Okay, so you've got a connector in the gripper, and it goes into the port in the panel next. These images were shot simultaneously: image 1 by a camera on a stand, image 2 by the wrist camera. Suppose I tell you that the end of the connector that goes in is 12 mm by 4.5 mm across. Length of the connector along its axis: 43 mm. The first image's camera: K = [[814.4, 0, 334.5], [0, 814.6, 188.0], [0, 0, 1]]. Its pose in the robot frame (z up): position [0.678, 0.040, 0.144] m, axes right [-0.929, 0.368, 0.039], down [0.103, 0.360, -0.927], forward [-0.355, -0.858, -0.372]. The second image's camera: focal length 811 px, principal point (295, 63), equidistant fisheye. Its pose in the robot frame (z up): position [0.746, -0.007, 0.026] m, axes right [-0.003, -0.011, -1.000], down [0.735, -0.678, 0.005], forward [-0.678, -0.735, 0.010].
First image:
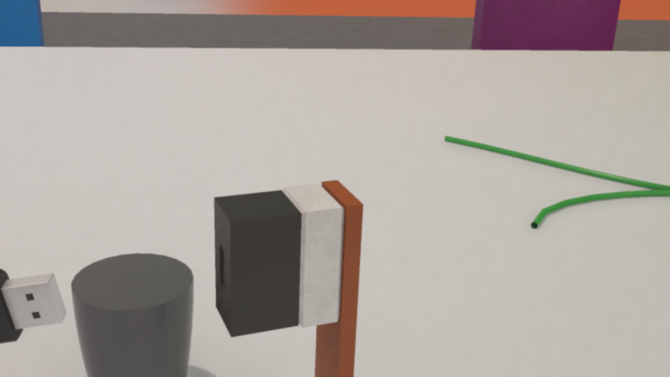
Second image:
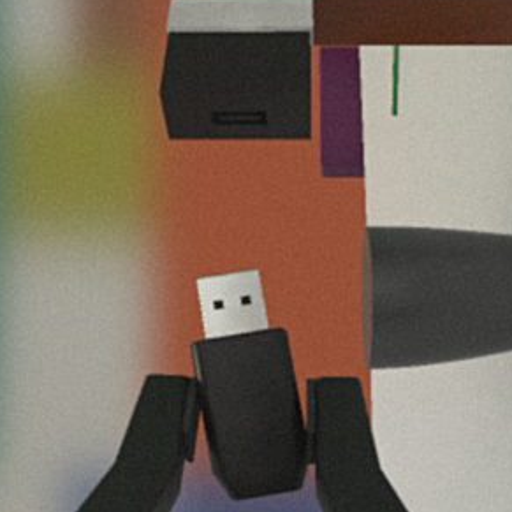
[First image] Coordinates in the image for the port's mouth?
(222, 268)
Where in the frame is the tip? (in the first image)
(58, 297)
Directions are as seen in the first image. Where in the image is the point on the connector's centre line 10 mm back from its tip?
(18, 303)
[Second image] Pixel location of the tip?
(227, 275)
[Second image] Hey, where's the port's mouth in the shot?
(239, 118)
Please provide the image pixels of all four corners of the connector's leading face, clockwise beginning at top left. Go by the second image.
(196, 278), (258, 268), (258, 272), (198, 282)
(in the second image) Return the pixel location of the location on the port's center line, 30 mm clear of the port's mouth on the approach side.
(232, 231)
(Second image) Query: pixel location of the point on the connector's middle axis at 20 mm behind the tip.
(245, 376)
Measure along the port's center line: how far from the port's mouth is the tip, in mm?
42.2 mm
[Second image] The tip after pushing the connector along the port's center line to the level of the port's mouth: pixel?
(237, 108)
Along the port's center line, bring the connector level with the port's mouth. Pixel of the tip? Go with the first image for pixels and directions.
(225, 273)
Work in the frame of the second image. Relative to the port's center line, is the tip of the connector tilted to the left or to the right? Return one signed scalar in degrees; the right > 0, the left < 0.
-12
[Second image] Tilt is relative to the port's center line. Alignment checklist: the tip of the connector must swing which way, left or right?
right
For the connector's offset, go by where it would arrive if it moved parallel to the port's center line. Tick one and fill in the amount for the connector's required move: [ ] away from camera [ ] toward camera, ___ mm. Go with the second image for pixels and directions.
Away from camera, 3.6 mm
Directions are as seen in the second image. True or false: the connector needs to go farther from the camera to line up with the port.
True
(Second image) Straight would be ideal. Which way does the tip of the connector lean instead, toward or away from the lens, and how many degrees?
Toward the lens, 18°
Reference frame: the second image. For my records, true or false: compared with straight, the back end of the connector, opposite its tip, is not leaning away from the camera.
False
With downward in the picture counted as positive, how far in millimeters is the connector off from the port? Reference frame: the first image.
+1.6 mm
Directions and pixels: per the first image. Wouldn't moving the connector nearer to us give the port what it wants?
No
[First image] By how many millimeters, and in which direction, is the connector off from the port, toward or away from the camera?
3.3 mm toward the camera
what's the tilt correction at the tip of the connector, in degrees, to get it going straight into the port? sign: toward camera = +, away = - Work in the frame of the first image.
-22°
